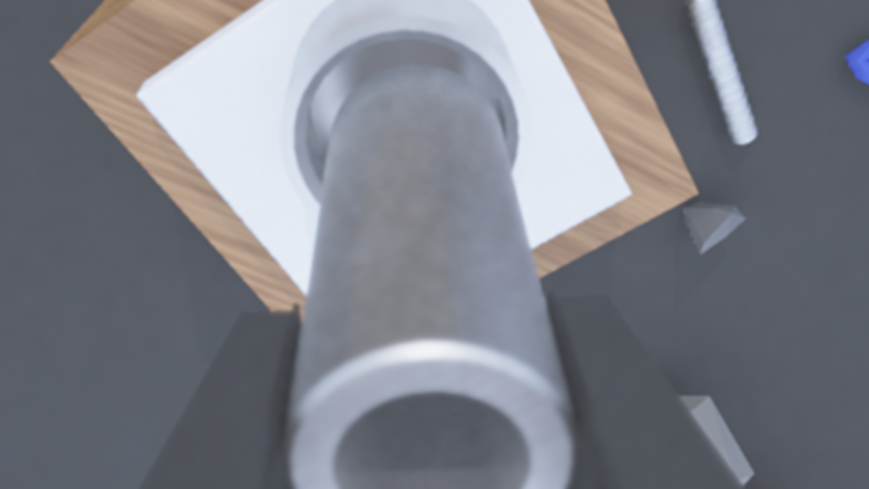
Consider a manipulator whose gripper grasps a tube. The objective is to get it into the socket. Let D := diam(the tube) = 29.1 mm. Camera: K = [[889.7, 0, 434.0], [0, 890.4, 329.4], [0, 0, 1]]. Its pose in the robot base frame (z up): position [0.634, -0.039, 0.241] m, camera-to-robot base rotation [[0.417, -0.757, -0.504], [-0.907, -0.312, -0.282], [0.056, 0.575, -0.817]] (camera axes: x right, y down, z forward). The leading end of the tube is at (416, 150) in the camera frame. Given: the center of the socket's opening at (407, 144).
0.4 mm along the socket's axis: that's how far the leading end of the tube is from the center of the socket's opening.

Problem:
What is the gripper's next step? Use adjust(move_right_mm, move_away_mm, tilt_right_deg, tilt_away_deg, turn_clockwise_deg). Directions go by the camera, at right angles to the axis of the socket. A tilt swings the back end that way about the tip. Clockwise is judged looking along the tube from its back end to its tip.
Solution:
adjust(-1.5, -1.0, 1, 0, 0)
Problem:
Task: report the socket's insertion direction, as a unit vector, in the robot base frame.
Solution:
[0.00, 0.00, -1.00]
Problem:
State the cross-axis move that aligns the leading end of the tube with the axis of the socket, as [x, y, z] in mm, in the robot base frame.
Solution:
[0.2, 1.8, 0.0]
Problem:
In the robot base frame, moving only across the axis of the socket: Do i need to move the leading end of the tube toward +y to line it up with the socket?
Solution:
Yes
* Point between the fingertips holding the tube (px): (425, 337)
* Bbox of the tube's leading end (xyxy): [329, 64, 502, 226]
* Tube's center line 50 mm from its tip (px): (424, 319)
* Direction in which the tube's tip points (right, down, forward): [-0.04, -0.58, 0.82]
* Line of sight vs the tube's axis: 24°
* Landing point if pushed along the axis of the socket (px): (416, 149)
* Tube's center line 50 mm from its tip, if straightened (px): (433, 318)
